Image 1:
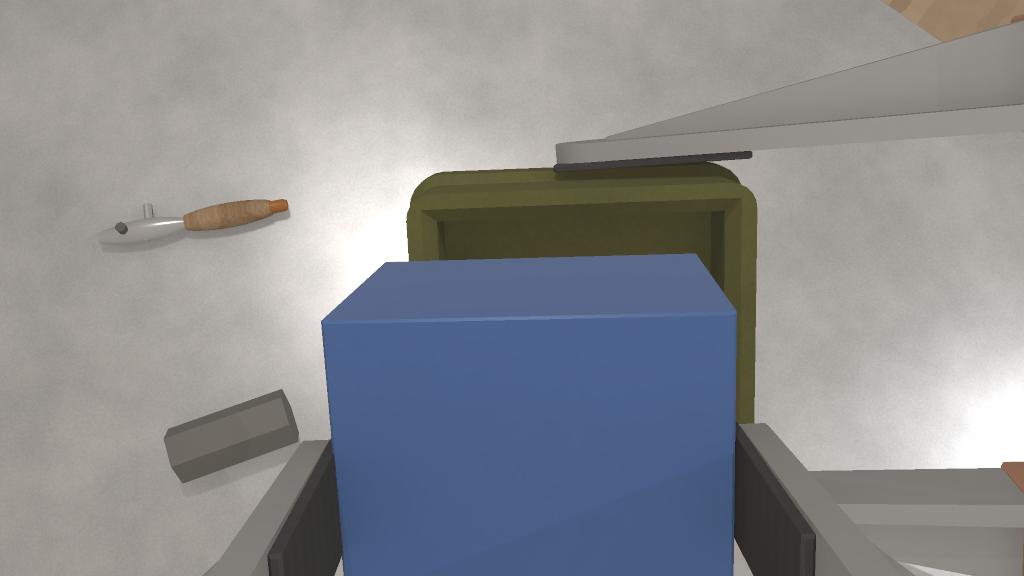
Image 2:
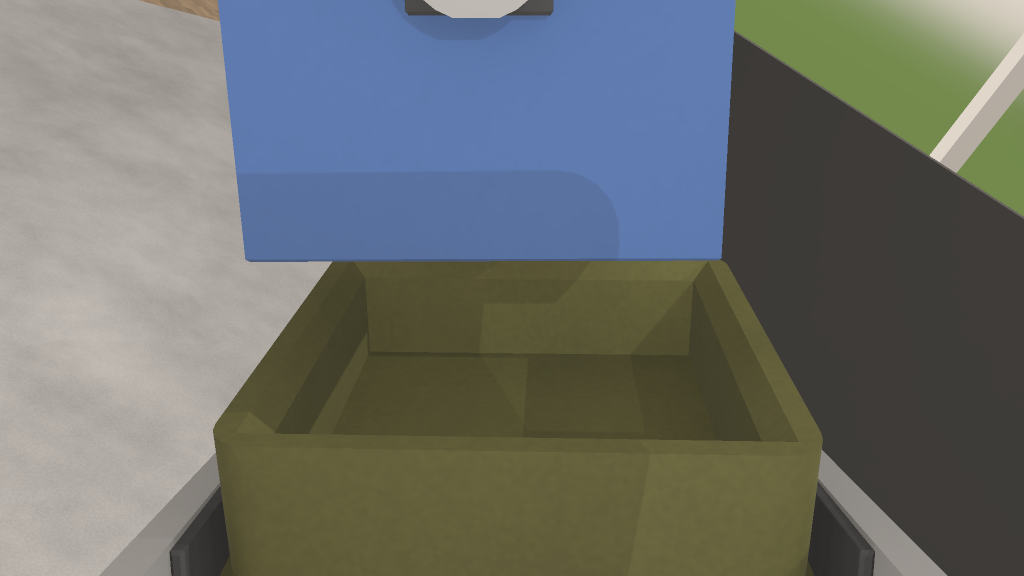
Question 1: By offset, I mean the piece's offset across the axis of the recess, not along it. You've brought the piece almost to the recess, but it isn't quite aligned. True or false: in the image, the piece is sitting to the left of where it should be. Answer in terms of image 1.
True
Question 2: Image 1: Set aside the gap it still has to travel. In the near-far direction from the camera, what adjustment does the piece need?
Move it nearer the camera.
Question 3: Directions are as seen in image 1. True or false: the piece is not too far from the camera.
False
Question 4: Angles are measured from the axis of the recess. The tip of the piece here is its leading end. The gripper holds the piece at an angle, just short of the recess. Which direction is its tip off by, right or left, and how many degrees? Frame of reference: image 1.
Right, 3 degrees
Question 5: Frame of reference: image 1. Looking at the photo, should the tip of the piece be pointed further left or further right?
It should be pointed further left.
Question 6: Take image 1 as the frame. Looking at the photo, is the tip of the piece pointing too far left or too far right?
It's pointing too far right.
